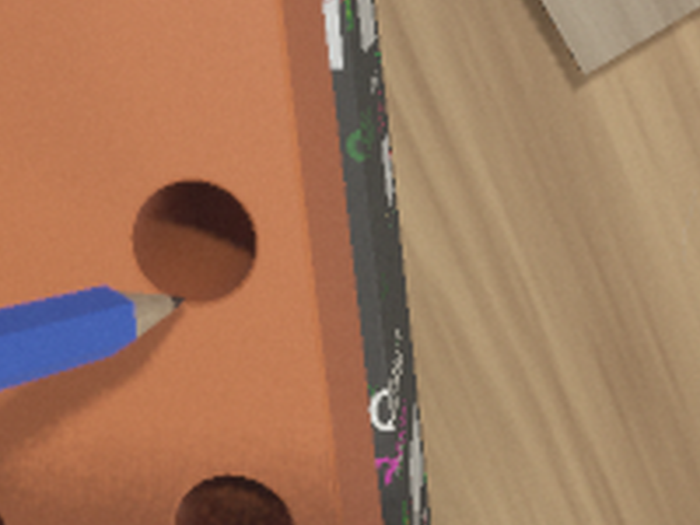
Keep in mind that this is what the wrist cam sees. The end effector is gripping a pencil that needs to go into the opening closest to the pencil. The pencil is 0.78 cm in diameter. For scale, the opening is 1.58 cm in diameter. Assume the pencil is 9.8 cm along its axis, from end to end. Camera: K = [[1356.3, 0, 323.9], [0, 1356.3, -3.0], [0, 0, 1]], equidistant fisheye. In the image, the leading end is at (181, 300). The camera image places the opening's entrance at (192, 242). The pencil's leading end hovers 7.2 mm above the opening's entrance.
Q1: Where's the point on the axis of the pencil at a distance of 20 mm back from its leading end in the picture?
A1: (93, 324)
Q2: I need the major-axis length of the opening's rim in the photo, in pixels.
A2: 127 px
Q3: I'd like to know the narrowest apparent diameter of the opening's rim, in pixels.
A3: 120 px
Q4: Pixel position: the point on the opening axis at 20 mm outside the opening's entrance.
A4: (158, 282)
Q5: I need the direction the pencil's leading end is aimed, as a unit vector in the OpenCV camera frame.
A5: [0.38, 0.07, 0.92]
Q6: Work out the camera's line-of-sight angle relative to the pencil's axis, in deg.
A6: 29°
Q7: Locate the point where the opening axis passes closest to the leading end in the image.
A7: (181, 255)
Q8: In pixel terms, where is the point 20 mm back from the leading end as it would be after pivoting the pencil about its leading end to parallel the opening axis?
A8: (144, 348)
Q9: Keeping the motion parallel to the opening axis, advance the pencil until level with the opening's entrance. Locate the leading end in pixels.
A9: (193, 285)
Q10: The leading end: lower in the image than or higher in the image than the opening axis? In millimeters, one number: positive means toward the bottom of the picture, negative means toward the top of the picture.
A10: 5.4
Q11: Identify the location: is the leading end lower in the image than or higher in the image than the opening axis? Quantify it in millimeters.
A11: Lower, 5.4 mm
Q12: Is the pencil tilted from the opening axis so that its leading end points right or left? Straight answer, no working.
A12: Right
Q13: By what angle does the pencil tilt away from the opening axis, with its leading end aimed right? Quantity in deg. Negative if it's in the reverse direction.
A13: 17
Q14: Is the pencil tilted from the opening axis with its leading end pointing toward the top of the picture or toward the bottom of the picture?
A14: Down
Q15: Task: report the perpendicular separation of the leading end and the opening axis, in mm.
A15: 5.4 mm
